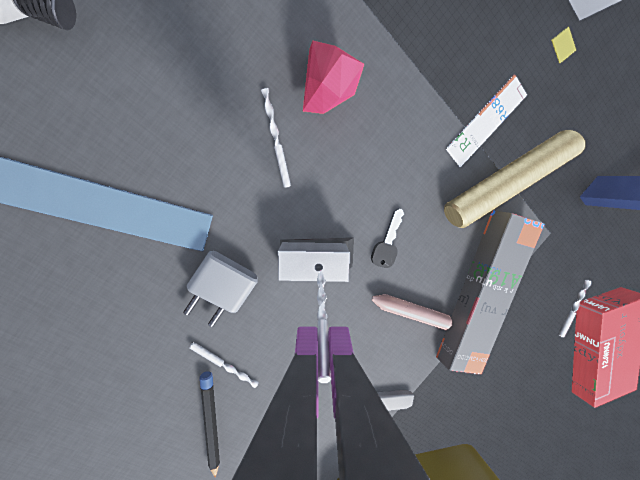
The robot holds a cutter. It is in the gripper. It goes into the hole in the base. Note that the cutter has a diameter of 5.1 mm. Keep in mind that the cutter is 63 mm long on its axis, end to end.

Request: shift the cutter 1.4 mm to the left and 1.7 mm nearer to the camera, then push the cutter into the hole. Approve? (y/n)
No. That move goes the wrong way. Swing the cutter's back end 22° nearer to the camera, pivoting on its leading end. Shift the cutter 1.4 mm to the left and 1.7 mm further from the camera. Then push it straight in.
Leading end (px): (321, 273)
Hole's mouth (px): (318, 267)
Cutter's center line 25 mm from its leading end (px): (322, 306)
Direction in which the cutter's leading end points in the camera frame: [0.00, -0.57, 0.82]
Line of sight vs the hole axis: 19°
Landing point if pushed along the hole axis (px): (320, 264)
